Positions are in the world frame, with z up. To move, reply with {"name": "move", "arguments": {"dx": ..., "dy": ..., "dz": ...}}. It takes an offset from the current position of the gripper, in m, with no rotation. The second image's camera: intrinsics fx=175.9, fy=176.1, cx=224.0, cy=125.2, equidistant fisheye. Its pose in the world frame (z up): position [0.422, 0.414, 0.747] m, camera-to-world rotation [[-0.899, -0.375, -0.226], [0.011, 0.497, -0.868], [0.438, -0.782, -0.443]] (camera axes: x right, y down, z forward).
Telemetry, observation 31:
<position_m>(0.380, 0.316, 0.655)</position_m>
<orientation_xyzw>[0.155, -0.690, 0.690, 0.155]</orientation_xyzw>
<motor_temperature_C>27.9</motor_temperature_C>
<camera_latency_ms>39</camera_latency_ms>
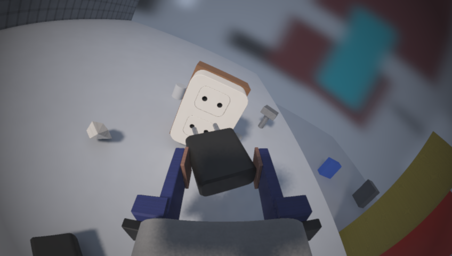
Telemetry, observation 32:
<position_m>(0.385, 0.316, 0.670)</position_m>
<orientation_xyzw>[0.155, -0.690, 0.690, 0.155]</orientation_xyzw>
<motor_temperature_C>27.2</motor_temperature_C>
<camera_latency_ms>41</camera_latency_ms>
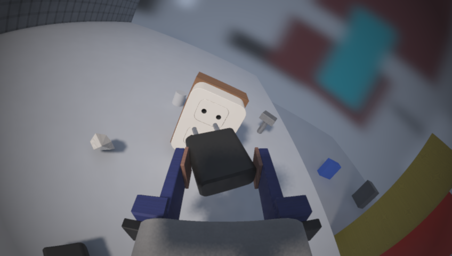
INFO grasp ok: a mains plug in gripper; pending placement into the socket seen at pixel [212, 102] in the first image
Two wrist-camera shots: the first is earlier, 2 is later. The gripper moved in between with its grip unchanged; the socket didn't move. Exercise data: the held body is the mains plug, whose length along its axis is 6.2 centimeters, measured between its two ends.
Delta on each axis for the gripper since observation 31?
(0.005, 0.000, 0.015)
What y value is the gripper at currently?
0.316 m
